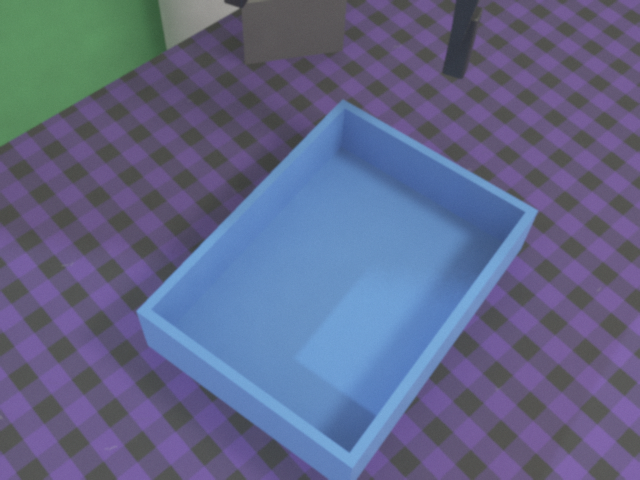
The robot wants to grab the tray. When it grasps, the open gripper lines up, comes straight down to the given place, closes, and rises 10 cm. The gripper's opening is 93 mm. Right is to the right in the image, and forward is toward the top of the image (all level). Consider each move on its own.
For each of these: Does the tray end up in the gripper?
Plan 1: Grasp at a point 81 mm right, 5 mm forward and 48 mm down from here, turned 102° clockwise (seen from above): No
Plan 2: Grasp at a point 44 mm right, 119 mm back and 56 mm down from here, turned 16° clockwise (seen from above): Yes
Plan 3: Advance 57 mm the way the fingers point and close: No
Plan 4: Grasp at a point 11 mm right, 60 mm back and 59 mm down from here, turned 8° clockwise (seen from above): Yes
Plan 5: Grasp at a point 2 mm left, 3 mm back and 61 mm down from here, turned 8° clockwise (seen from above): No
